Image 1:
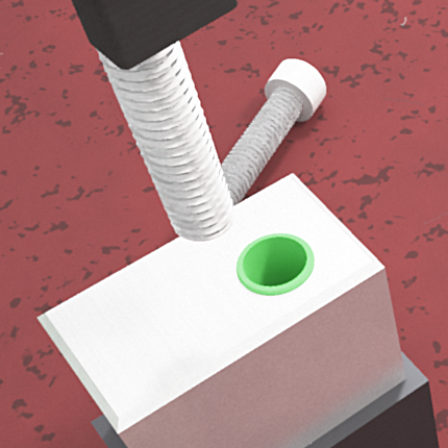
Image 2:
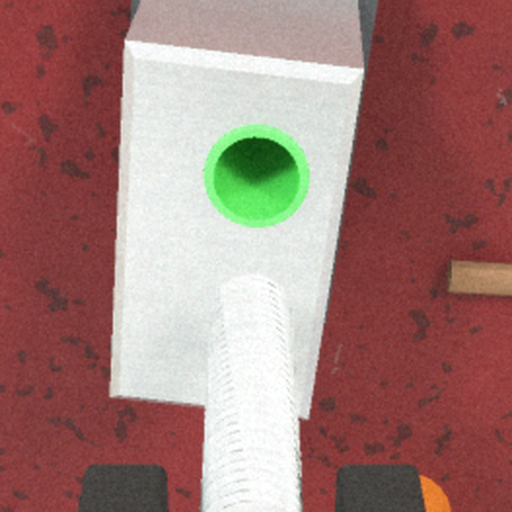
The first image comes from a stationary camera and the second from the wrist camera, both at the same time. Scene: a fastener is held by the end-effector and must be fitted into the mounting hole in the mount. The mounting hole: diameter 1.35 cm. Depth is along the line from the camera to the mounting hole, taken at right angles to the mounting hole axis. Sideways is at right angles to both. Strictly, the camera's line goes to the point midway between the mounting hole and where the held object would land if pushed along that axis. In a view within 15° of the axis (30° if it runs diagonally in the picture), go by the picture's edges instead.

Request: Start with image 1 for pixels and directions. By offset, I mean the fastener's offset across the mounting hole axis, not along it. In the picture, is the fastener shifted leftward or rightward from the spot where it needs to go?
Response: It's shifted leftward.
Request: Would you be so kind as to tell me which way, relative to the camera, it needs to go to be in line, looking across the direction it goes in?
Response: Away from the camera
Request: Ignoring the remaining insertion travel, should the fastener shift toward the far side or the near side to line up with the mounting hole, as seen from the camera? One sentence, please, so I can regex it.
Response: It should shift toward the far side.
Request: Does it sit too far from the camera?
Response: No.
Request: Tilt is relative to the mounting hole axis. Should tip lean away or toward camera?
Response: toward
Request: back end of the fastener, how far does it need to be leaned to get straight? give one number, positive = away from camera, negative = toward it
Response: +2.2°
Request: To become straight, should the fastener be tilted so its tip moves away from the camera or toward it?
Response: It should be tilted so its tip moves toward the camera.
